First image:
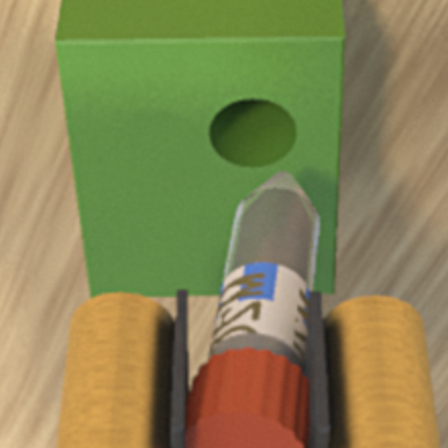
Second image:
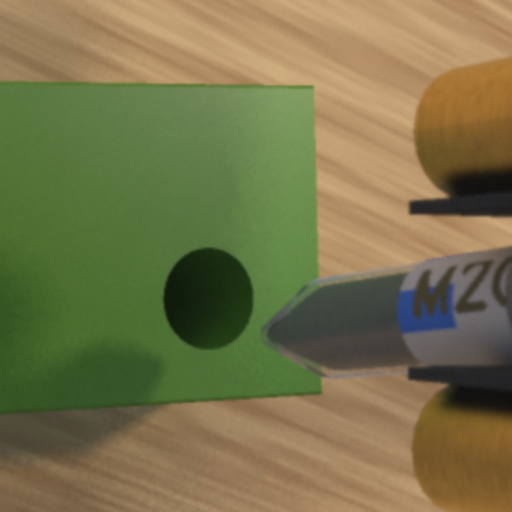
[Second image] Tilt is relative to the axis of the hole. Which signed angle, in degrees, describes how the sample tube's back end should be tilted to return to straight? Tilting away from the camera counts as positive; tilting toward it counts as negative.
-6°
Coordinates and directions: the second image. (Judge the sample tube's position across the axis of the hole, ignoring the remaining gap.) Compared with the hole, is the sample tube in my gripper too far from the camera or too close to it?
It's too far from the camera.
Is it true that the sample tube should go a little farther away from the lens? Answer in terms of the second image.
No
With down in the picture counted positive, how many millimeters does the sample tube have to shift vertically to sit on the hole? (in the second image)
-3.4 mm
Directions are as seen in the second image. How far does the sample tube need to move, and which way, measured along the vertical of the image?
3.4 mm toward the top
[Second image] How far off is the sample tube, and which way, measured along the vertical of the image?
3.4 mm toward the bottom
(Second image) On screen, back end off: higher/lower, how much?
Higher, 7°
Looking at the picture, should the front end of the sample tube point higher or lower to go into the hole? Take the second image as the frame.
higher
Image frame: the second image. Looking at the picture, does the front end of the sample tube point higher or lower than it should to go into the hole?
lower
